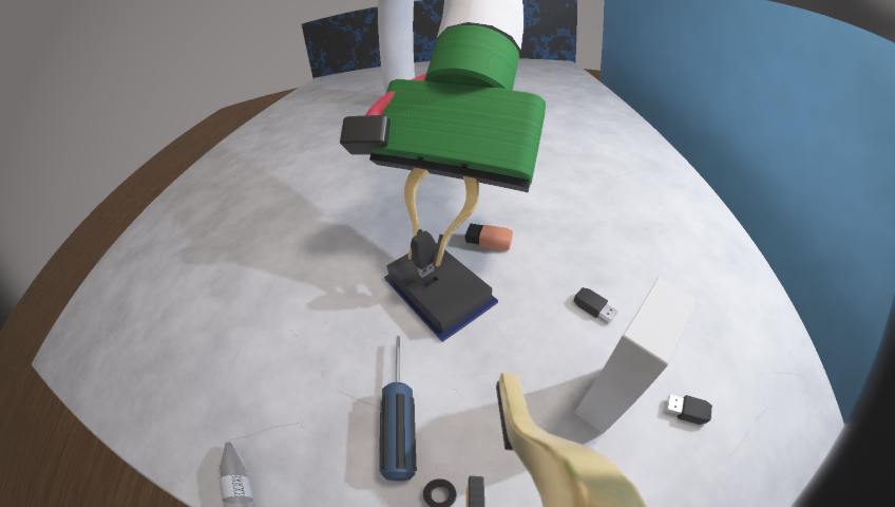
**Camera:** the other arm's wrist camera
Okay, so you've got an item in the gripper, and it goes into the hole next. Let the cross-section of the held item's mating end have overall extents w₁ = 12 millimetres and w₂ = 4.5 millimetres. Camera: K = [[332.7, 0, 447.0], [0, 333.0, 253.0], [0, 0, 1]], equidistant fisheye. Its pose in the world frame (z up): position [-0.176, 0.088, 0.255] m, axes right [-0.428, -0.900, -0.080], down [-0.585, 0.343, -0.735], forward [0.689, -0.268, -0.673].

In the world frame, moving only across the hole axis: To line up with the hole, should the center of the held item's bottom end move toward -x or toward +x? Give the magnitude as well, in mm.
0 mm
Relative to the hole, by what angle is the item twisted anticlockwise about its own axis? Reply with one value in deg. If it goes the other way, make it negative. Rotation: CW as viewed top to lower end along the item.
2
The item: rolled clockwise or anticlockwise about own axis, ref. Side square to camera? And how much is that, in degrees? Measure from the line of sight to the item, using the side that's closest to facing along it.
Anticlockwise, 31°
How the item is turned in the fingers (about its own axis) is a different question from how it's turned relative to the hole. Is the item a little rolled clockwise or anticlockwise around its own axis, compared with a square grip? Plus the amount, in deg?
Clockwise, 31°
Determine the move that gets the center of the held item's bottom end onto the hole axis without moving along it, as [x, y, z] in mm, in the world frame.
[0.1, -2.0, 0.0]
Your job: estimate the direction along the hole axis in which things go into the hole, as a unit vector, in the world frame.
[0.00, 0.00, -1.00]
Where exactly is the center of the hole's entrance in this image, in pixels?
(430, 281)
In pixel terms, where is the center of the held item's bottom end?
(426, 272)
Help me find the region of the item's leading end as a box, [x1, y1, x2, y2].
[419, 267, 434, 278]
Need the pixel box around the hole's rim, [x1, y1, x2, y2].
[422, 276, 438, 287]
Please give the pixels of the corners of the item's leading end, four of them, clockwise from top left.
(419, 275), (431, 267), (434, 270), (422, 278)
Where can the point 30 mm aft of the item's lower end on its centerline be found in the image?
(422, 243)
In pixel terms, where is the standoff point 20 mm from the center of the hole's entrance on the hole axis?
(427, 263)
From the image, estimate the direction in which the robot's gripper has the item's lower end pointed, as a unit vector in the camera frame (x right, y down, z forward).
[0.06, 0.73, 0.68]
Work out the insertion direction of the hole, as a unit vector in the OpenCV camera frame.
[0.08, 0.74, 0.67]
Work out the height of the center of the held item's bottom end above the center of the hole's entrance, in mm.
11 mm
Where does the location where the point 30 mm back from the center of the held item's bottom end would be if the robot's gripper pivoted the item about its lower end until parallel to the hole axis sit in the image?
(421, 243)
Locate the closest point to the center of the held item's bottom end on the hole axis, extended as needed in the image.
(429, 271)
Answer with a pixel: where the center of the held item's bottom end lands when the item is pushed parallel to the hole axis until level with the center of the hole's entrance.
(428, 282)
